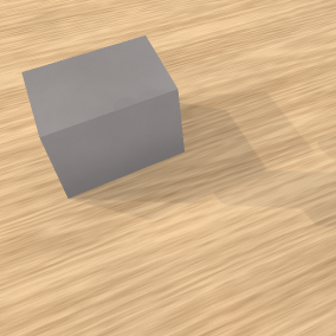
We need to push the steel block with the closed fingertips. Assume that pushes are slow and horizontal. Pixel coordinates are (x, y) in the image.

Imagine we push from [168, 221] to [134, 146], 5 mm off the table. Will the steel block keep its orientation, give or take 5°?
No

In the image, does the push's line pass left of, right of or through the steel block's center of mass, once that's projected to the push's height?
Right of it

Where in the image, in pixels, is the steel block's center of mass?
[108, 114]
